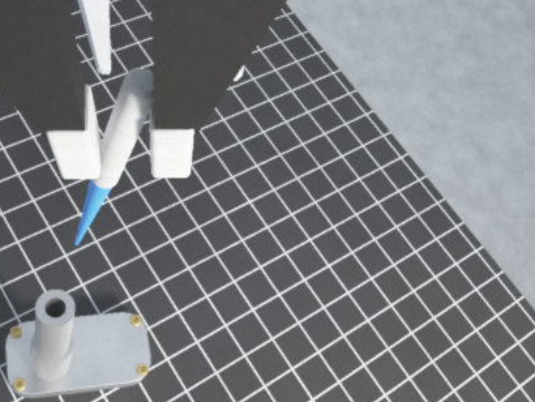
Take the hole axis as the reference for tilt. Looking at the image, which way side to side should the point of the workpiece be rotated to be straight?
Right
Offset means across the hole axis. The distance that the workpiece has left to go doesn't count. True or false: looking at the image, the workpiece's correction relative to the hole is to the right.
False
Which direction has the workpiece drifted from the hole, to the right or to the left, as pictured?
It has drifted to the right.
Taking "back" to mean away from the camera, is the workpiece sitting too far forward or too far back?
too far back
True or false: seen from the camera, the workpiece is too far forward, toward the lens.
False
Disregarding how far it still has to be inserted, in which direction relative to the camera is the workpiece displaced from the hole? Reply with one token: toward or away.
away
